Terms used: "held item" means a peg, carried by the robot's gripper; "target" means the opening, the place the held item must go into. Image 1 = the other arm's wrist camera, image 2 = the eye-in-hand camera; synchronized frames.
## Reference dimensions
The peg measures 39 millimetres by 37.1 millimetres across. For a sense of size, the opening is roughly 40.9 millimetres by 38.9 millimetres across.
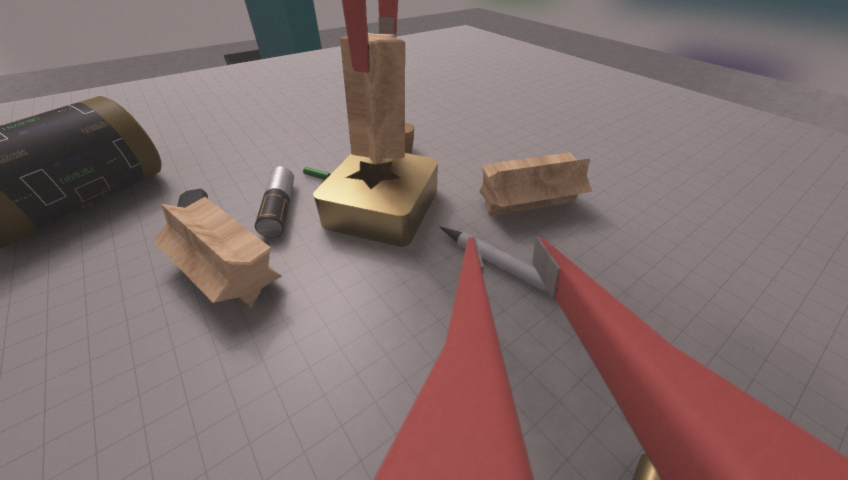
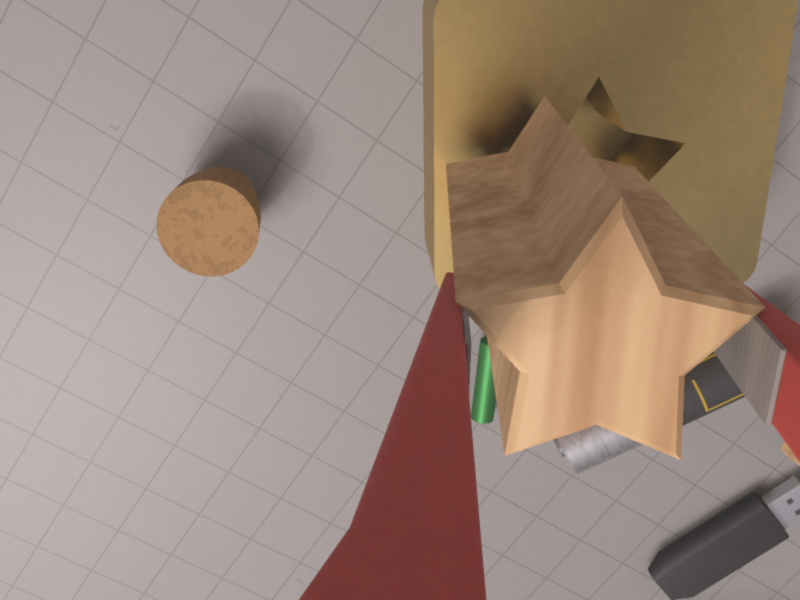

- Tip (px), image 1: (379, 153)
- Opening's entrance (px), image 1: (374, 173)
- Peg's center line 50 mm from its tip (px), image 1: (376, 81)
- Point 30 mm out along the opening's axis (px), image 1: (369, 134)
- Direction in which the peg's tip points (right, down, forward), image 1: [-0.05, 0.78, 0.63]
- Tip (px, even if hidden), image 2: (537, 193)
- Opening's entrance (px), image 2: (591, 176)
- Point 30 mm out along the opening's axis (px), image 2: (635, 216)
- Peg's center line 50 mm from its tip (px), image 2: (575, 281)
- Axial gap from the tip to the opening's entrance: 8.4 mm
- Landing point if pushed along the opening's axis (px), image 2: (529, 183)
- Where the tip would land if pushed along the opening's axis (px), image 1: (380, 163)

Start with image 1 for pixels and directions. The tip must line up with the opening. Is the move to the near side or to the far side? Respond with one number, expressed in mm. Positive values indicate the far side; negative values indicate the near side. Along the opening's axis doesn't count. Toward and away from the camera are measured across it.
-13.0

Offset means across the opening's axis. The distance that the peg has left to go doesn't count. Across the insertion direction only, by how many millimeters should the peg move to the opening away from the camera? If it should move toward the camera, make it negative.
-13.0 mm

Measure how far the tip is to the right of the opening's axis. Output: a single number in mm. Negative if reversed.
5.2

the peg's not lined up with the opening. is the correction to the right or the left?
to the left

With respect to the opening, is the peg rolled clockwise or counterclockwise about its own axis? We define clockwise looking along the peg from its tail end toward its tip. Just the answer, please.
Clockwise

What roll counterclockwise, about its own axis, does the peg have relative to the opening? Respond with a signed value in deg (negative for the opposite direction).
-2

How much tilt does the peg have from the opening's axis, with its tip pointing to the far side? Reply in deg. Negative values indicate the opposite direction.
-5

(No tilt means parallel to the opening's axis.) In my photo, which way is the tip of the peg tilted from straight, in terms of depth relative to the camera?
Toward the camera

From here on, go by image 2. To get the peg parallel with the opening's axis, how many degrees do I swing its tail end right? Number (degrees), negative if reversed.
5

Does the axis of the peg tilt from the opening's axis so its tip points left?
No
